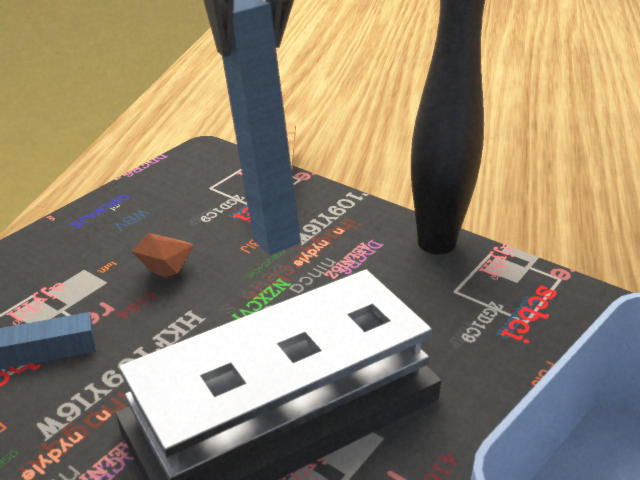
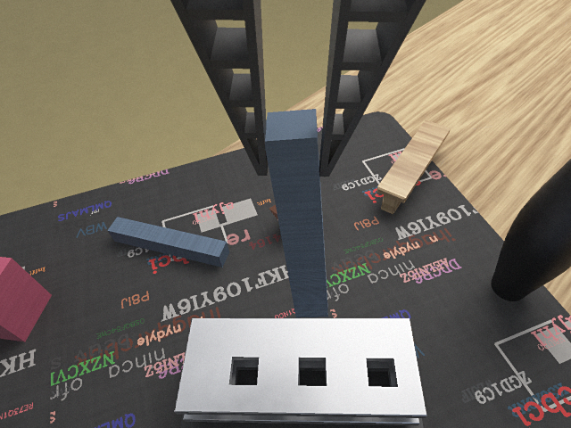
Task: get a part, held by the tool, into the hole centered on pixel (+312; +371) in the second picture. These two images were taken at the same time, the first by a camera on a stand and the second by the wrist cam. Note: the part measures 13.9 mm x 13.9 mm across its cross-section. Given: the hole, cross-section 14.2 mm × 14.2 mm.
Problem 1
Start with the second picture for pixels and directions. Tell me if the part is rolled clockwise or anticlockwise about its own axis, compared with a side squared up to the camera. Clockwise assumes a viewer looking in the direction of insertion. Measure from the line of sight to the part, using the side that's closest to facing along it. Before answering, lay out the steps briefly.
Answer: Across its lower end, its midline runs from (296, 303) to (327, 302)
Square to the camera, that would run from (296, 305) to (327, 301)
So it's rolled about 5° clockwise
Answer: Clockwise
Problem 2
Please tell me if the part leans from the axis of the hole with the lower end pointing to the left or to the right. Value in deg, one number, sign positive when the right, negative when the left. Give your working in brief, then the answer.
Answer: Lower end at (311, 303)
50 mm back along its center line: (303, 227)
If it were straight, that would be at (311, 236)
The difference has a component of 8.6 px to the left
At about 2.88 px/mm, that's 8.6 / 2.88 = 3.0 mm
Its upper end leans asin(3.0 / 50) = 3° that way, so its lower end points to the right
Answer: 3
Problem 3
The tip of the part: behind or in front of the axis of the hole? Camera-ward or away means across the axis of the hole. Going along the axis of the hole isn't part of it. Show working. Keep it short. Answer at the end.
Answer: The second picture: lower end at (311, 303), hole at (312, 371)
The first picture: lower end at (277, 241), hole at (299, 347)
Let g be the gap along the axis, d the offset away from the second picture's camera, and s the offset to the right in the second picture
s ≈ 0.0 mm
In the second picture it looks 28.2 mm out along the axis: 0.31 g + 0.95 d = 28.2
In the first picture it looks 41.1 mm out along the axis: 0.73 g + 0.6 d + 0.33 s = 41.1
Solving: g = 43.6 mm, d = 15.5 mm
Answer: Behind
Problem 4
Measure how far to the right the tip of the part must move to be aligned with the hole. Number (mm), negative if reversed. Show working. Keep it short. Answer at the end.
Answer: Lower end at (311, 303), hole at (312, 371)
Gap along the axis ≈ 43.6 mm
Pushed straight in, it lands at (312, 341)
Its miss has a component of 0.1 px to the left
Scale that way ≈ 1.94 px/mm
Offset = 0.1 / 1.94 = 0.1 mm
Answer: 0.1
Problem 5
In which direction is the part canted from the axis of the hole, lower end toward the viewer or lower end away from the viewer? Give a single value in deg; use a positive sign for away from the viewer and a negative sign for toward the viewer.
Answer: -4
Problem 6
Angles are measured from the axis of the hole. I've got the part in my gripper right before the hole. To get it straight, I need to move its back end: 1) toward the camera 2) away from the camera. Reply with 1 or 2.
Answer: 1
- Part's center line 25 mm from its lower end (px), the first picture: (268, 185)
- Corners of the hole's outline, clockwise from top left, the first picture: (275, 343), (305, 330), (323, 350), (292, 363)
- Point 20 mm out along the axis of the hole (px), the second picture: (312, 357)
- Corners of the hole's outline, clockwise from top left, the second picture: (298, 357), (325, 357), (326, 386), (298, 385)
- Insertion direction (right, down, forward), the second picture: [0.05, 0.62, 0.78]
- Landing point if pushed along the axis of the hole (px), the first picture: (280, 325)
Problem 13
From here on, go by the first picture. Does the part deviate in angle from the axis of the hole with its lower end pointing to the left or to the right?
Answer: Right
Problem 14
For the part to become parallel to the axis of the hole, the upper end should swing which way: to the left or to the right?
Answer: Right
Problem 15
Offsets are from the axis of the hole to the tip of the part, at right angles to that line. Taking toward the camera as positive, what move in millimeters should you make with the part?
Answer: 13.8 mm
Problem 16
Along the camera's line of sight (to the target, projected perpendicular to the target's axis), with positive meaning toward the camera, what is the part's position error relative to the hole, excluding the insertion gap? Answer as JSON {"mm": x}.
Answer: {"mm": -13.8}
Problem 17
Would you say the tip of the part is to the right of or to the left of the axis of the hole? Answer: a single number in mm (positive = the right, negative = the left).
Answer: -7.3
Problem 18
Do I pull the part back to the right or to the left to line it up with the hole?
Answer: right
